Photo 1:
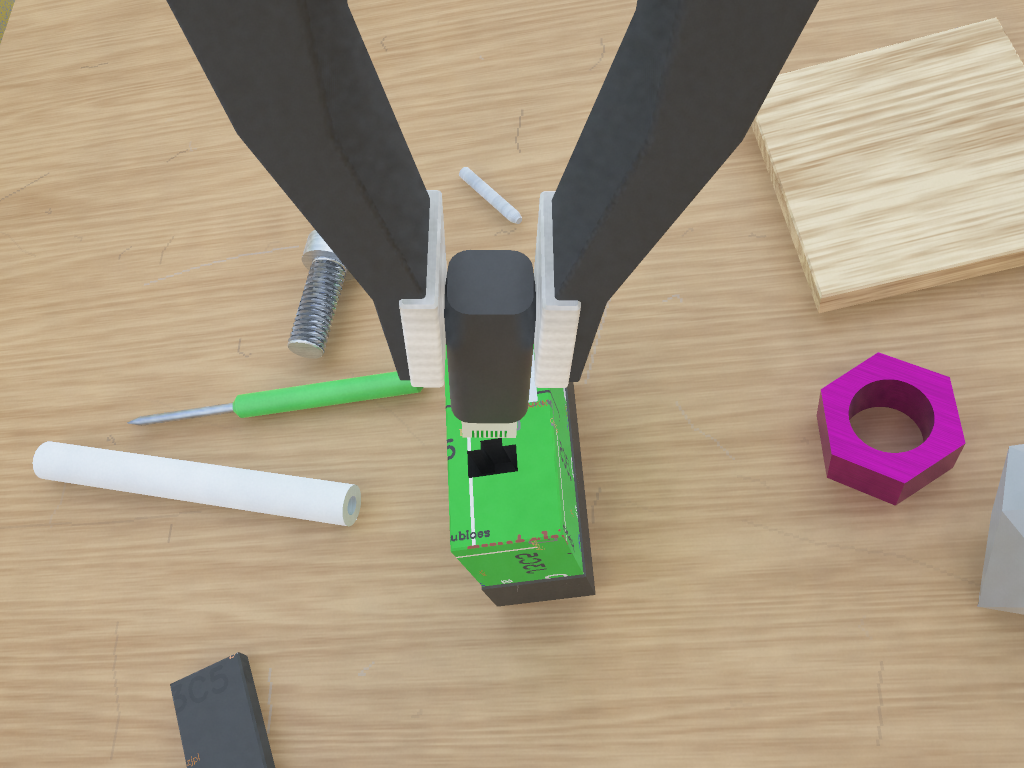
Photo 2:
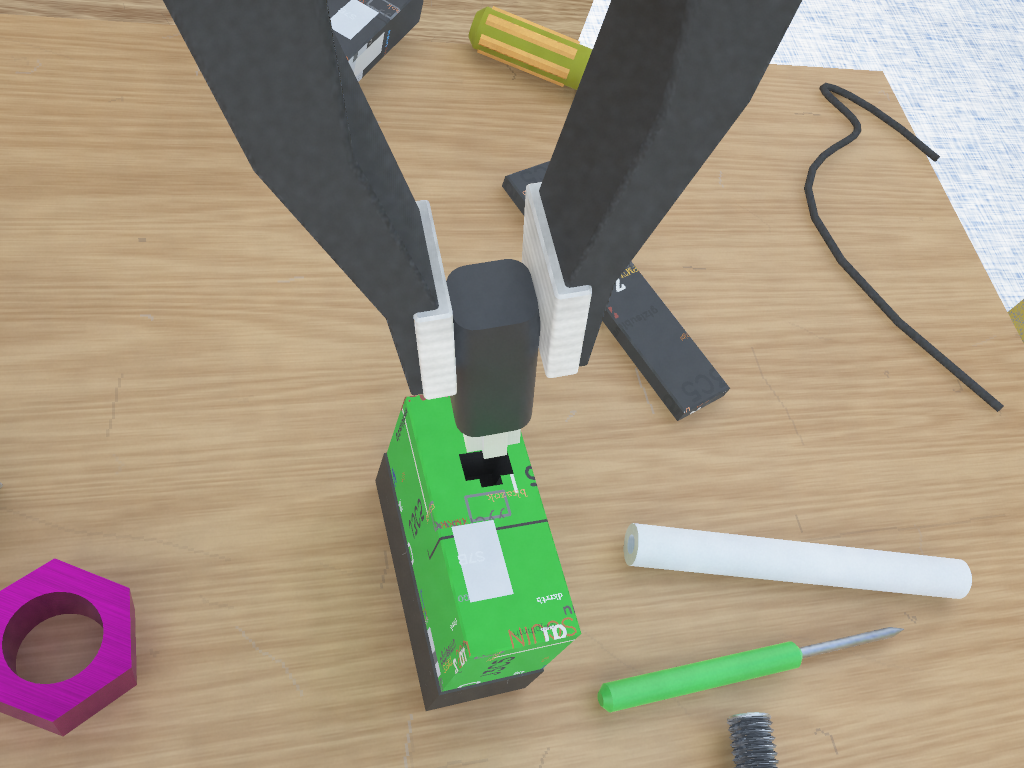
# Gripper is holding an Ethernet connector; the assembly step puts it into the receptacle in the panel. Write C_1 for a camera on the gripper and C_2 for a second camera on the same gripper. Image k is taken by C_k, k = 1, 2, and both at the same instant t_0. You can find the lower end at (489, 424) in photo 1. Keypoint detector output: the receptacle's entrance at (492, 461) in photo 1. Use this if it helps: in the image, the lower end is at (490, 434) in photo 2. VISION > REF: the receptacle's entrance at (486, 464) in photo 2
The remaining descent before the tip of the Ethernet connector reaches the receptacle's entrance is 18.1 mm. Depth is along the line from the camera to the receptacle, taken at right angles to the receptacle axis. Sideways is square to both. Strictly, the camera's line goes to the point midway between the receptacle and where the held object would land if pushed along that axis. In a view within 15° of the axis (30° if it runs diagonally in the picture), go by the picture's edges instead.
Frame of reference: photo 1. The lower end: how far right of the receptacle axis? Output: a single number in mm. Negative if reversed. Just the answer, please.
3.6
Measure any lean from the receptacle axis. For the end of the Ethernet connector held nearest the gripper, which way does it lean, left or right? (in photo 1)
right
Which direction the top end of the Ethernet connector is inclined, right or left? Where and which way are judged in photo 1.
It is inclined to the right.
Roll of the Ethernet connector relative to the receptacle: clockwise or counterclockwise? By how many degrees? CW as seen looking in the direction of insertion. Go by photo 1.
Clockwise, 3°
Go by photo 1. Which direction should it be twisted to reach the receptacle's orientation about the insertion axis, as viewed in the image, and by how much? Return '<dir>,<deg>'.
counterclockwise,3
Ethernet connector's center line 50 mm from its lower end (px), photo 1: (490, 301)
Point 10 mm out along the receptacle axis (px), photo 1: (482, 444)
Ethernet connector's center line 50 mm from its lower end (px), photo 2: (491, 313)
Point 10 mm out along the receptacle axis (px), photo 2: (496, 445)
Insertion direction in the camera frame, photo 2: [-0.25, 0.50, 0.83]
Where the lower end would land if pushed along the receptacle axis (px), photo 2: (472, 469)
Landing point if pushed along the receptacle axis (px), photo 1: (507, 455)
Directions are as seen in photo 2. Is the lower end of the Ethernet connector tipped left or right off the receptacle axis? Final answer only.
Right
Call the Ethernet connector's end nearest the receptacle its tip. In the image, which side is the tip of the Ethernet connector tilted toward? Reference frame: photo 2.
Right
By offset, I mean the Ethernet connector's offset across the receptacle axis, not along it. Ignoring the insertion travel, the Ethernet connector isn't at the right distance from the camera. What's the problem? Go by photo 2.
It's too close to the camera.
